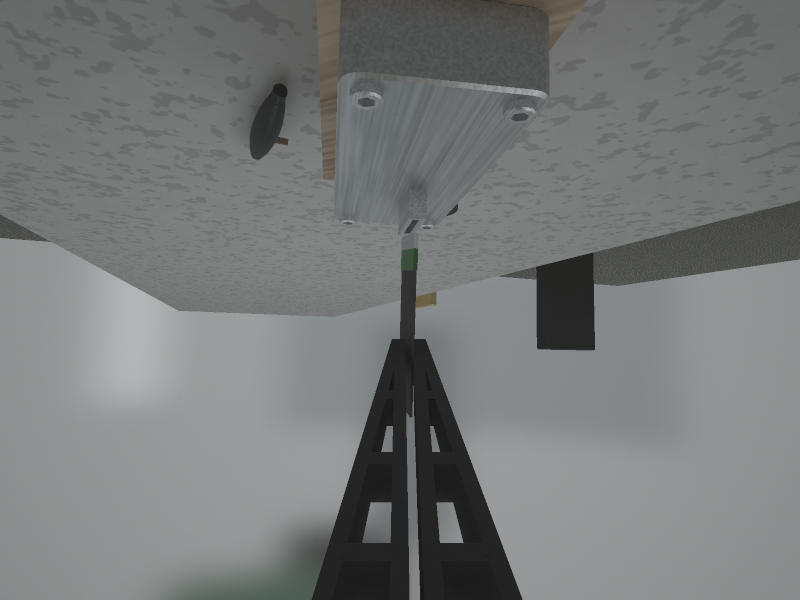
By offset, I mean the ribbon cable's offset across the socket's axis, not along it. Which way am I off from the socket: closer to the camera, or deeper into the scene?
Closer to the camera.
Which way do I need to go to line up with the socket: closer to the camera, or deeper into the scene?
Deeper into the scene.
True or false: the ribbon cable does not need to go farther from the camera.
False
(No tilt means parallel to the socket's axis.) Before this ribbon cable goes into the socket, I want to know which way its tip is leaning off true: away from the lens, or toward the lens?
Toward the lens
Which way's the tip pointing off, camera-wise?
Toward the camera.
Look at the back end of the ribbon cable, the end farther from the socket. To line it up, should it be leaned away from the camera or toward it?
Toward it
